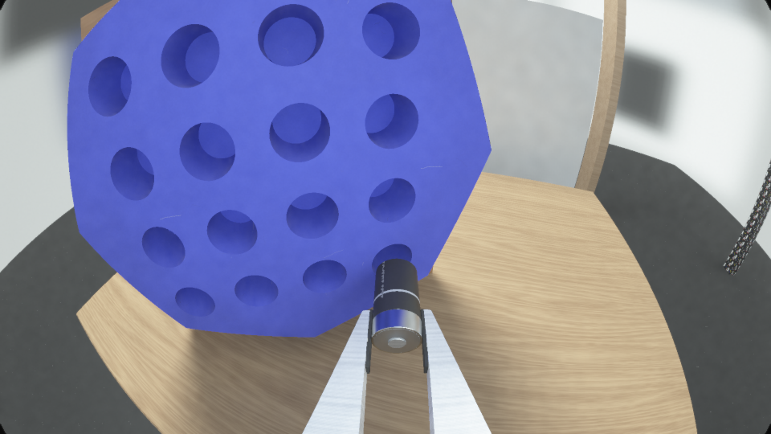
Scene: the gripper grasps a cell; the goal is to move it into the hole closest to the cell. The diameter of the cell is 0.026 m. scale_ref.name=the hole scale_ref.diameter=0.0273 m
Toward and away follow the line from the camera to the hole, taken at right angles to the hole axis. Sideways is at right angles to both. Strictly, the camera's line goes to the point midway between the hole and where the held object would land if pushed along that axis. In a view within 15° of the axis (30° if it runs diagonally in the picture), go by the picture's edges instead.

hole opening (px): (392, 261)
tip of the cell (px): (396, 273)
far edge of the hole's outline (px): (399, 273)
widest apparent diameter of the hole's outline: 43 px
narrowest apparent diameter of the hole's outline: 30 px
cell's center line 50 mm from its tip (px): (396, 341)
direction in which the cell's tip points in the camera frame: [0.02, -0.53, 0.85]
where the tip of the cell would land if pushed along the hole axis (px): (392, 266)
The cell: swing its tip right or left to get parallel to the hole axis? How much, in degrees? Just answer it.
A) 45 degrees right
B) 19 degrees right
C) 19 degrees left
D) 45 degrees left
C
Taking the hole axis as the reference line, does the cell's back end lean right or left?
left
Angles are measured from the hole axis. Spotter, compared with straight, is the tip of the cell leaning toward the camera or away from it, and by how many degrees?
Away from the camera, 9°
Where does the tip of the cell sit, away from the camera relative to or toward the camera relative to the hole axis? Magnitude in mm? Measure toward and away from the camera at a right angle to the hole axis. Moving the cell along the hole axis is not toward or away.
away, 5 mm
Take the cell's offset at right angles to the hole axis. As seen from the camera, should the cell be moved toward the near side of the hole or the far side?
near
